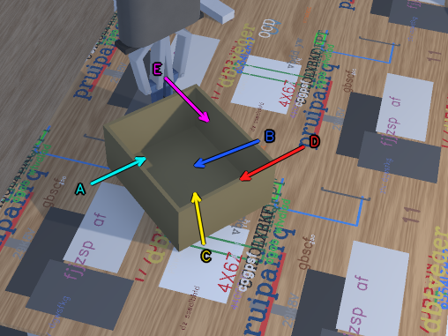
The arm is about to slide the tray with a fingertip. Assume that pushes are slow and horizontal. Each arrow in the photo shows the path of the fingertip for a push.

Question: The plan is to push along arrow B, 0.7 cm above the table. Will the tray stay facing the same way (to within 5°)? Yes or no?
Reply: No
